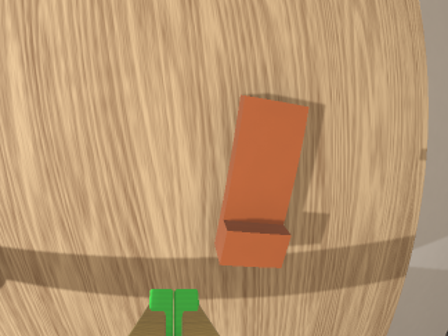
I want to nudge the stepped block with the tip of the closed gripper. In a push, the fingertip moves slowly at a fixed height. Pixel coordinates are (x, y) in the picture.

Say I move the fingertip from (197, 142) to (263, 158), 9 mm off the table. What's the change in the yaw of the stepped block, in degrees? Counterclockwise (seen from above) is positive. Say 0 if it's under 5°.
-25
